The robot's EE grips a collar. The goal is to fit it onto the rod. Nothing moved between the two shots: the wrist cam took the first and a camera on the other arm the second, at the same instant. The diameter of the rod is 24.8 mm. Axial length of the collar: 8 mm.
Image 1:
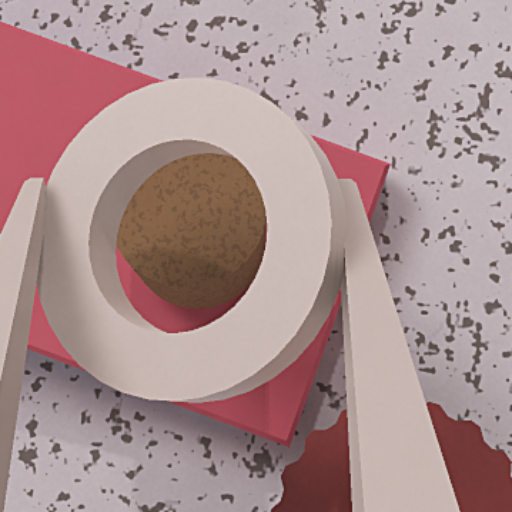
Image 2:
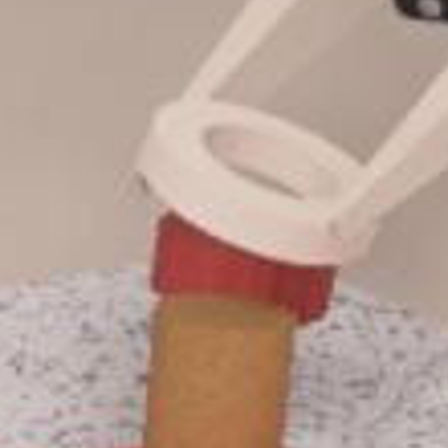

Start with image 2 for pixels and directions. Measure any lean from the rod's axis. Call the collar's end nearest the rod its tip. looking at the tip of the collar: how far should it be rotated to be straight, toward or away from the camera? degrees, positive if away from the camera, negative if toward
-14°

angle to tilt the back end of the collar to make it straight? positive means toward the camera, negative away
-14°

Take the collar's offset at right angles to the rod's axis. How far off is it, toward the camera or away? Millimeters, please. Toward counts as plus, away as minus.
-8.6 mm

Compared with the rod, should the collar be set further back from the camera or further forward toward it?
Further forward

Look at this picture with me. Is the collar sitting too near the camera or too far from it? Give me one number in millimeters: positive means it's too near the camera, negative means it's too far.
-8.6 mm

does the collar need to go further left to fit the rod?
yes

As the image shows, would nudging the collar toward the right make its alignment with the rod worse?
Yes

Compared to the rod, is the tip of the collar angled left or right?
Left.

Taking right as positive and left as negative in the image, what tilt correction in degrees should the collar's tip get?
16°

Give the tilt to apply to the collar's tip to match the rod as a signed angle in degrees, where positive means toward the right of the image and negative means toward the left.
+16°
